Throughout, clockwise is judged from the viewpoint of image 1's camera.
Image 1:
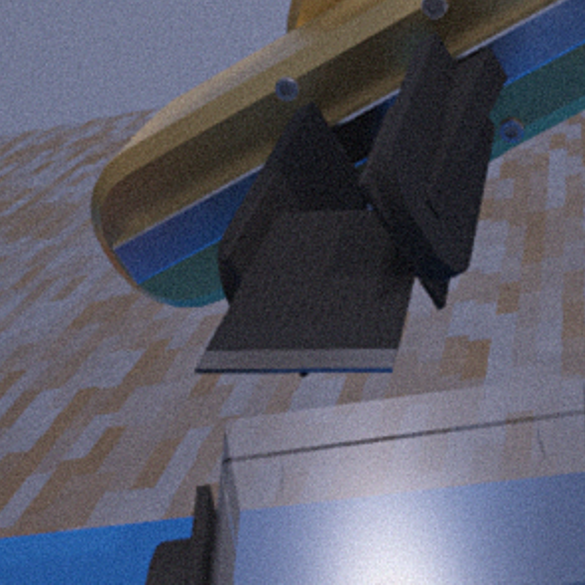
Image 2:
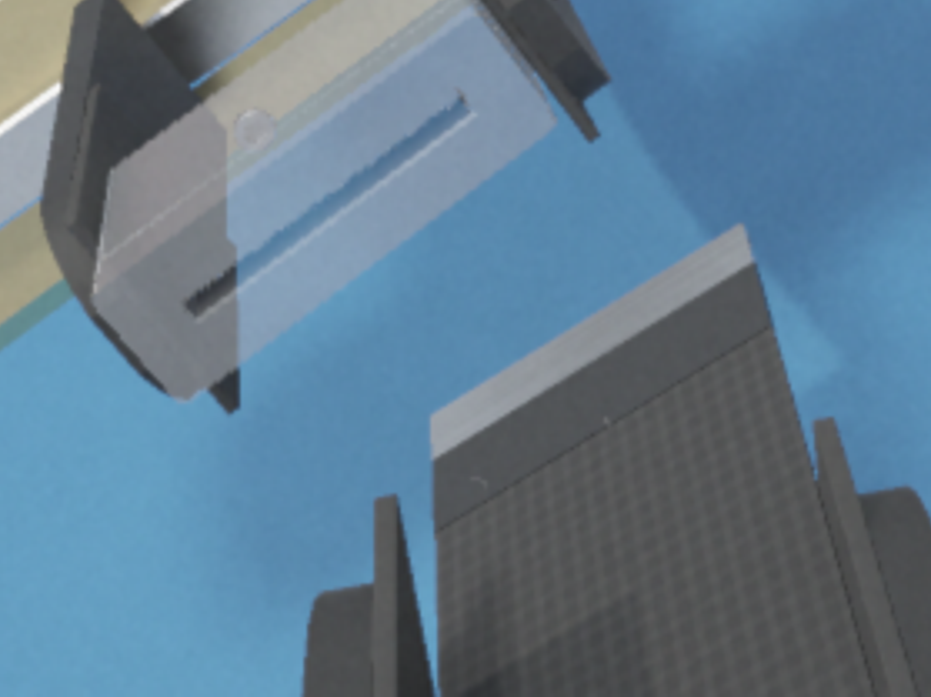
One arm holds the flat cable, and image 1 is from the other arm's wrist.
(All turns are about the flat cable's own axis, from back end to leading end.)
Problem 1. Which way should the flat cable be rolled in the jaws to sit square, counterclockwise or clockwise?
counterclockwise
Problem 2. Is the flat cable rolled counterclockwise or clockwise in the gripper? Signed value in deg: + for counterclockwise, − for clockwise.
-27
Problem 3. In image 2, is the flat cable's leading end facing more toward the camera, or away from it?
away
